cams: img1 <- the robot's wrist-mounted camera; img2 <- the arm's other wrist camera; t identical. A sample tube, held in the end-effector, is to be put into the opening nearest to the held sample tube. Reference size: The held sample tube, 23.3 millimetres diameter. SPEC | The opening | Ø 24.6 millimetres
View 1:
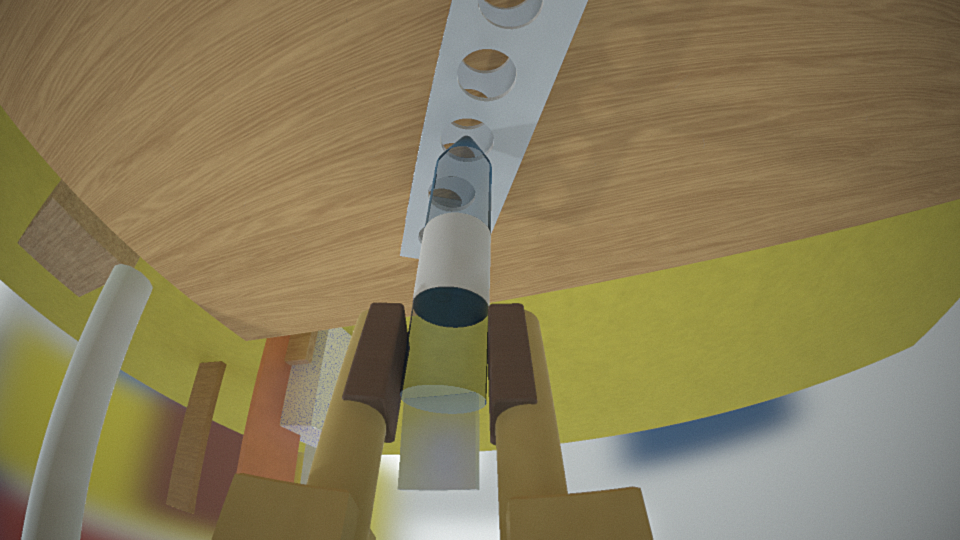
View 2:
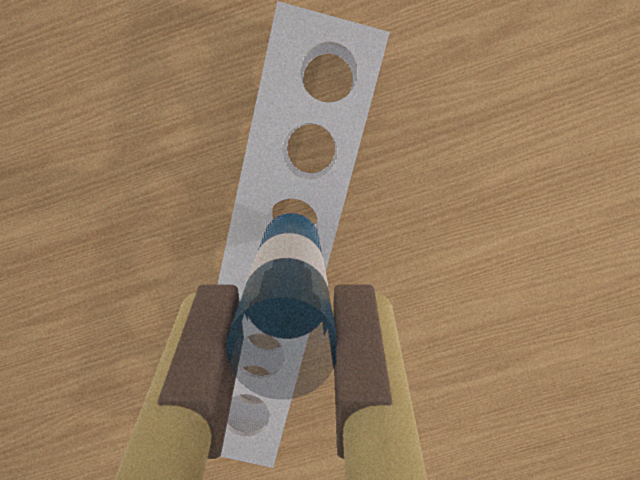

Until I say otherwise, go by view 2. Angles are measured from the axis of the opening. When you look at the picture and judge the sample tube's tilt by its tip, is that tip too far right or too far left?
The tip is too far left.
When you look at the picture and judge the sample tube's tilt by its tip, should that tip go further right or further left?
The tip should go further right.
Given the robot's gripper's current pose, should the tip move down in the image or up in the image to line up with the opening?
Up
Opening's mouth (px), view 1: (467, 141)
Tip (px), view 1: (466, 140)
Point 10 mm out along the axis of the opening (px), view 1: (466, 153)
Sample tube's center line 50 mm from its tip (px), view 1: (458, 219)
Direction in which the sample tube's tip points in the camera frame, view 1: [0.04, -0.78, 0.62]
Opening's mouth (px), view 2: (291, 224)
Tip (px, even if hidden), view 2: (292, 229)
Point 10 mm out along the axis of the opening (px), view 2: (290, 229)
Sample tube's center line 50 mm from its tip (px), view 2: (289, 260)
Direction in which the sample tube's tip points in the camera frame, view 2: [-0.04, -0.24, 0.97]
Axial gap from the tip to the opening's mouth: 2.5 mm
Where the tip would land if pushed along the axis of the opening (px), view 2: (292, 228)
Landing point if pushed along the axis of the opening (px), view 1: (466, 137)
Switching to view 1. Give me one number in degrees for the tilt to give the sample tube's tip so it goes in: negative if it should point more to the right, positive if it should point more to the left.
+2.3°
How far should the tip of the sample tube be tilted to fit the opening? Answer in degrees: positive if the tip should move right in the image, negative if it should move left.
-2.3°
